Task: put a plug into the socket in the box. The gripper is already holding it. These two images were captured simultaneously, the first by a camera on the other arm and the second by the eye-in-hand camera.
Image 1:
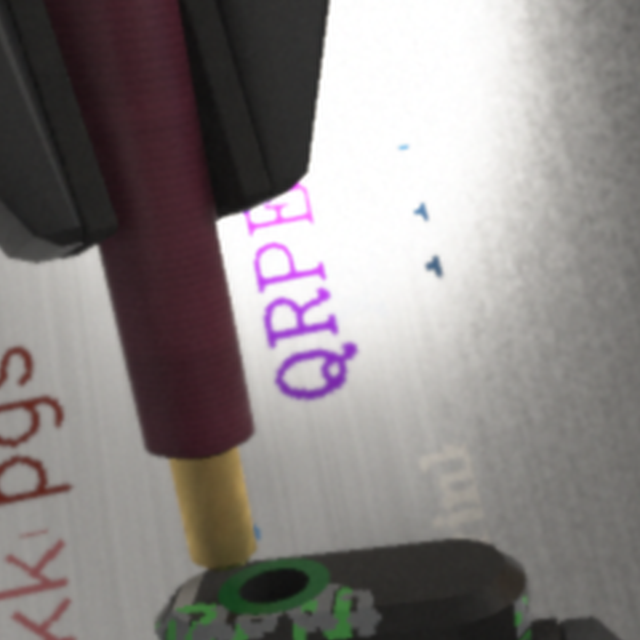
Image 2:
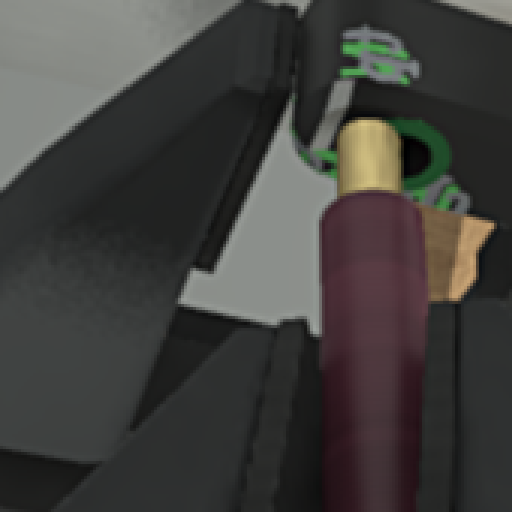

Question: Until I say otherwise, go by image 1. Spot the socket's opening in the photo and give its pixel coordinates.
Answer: x=274, y=585

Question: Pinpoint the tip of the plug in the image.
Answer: x=225, y=560

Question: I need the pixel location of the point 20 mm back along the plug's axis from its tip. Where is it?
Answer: x=176, y=325

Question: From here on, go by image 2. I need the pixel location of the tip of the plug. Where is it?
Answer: x=367, y=136

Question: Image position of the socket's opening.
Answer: x=400, y=156

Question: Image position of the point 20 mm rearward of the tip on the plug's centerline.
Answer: x=375, y=306

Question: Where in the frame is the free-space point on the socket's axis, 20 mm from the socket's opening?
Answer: x=401, y=323

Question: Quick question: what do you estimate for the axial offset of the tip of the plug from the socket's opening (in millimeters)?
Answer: 1.5

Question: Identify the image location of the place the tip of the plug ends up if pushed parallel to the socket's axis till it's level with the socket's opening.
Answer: x=367, y=125

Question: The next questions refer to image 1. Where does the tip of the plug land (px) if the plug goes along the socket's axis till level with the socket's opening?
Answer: x=229, y=576

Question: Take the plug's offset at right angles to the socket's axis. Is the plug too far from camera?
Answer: Yes

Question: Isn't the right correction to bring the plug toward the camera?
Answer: Yes

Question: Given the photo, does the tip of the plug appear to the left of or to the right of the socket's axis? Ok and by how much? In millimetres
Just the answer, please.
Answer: 3.3 mm left

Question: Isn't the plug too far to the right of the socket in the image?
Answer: No

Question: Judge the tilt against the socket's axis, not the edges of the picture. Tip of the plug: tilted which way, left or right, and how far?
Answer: 2° to the left

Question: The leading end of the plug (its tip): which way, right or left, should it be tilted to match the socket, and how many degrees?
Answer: Right, 2°

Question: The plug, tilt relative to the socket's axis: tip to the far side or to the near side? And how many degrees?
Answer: 1° to the near side
